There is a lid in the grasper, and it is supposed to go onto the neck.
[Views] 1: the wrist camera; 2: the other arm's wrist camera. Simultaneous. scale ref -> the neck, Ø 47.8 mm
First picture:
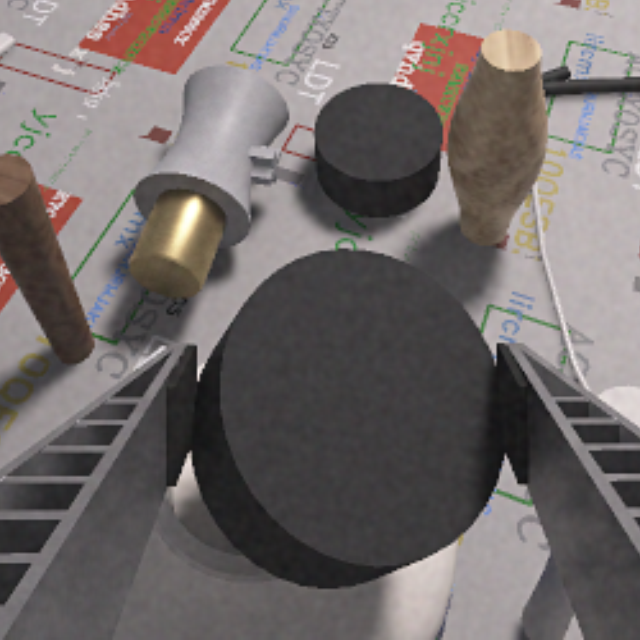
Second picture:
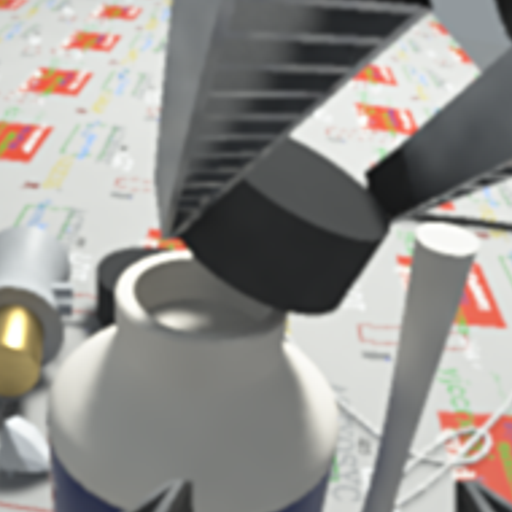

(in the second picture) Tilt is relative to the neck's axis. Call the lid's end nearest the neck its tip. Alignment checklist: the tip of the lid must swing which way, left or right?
right

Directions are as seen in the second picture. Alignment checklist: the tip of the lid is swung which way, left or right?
left

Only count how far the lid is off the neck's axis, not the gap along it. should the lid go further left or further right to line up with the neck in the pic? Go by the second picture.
further left

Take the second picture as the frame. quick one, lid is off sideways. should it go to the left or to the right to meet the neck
to the left

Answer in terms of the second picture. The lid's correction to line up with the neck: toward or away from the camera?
Toward
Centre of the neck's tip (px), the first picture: (257, 451)
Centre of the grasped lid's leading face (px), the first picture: (324, 430)
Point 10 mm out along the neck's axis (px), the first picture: (253, 430)
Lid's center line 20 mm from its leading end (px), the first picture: (359, 399)
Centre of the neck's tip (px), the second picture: (203, 292)
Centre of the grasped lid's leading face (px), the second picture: (258, 251)
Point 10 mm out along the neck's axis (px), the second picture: (206, 260)
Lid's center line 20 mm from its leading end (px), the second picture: (294, 191)
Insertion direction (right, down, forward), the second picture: [-0.15, 0.89, 0.42]
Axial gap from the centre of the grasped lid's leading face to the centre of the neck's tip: 12.0 mm
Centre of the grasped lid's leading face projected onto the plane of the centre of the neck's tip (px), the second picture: (253, 289)
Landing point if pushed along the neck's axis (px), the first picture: (326, 455)
